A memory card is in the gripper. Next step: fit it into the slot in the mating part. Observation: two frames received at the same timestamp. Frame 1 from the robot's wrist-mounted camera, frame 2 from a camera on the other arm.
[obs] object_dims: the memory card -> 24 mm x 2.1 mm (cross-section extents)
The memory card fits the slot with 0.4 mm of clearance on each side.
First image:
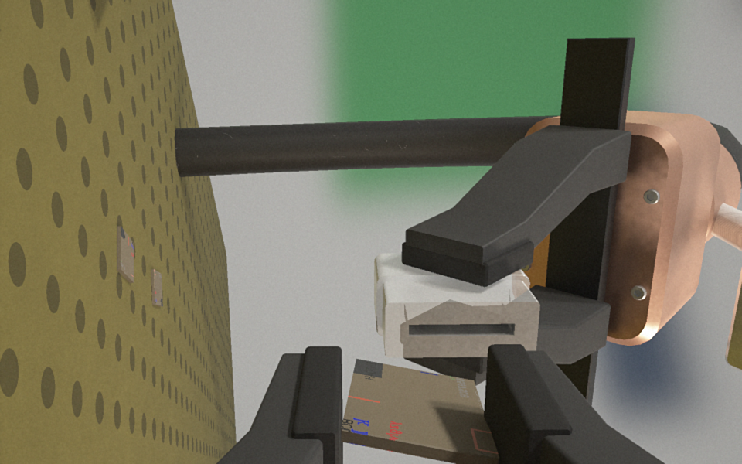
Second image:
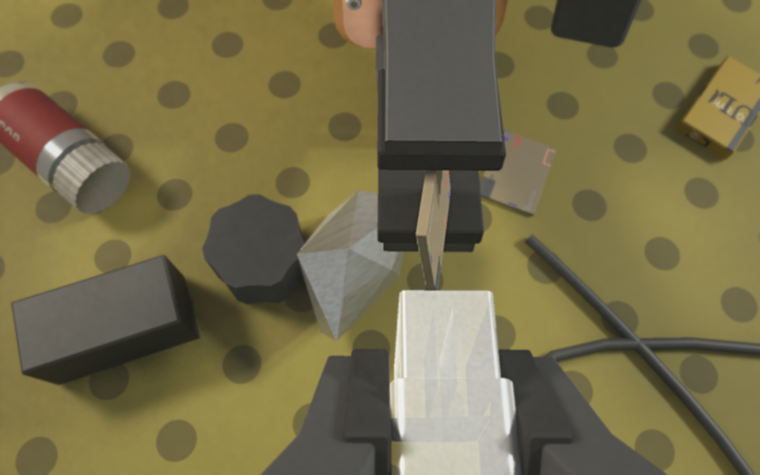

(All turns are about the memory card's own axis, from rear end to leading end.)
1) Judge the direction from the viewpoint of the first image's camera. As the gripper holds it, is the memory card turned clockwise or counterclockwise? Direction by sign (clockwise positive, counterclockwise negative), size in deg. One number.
+10
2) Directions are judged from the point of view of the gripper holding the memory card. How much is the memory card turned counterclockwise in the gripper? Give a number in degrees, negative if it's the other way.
-10
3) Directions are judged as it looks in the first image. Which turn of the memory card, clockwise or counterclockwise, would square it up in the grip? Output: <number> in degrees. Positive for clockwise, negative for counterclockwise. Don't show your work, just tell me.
-10
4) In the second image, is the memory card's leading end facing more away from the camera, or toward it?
toward
